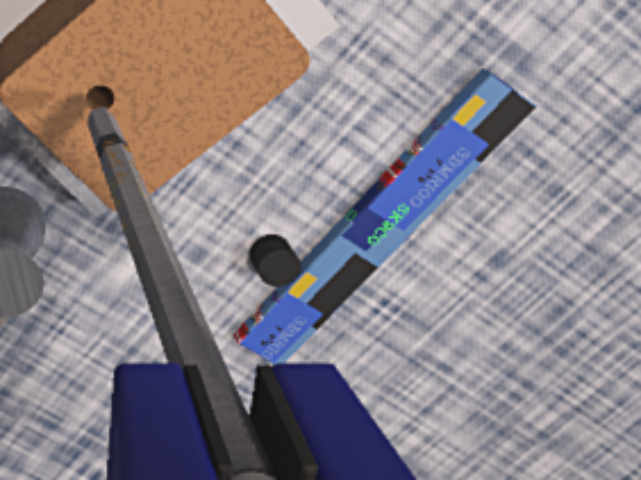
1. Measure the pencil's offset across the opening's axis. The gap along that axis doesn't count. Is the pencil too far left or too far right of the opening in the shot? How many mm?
Left, 2 mm
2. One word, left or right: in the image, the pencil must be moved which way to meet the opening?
right
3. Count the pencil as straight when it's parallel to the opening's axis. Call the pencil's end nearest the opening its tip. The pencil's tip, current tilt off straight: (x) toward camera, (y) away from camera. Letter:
y
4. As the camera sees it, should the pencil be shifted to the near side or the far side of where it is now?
the far side
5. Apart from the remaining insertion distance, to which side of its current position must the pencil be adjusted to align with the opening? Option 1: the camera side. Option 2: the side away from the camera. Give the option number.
2
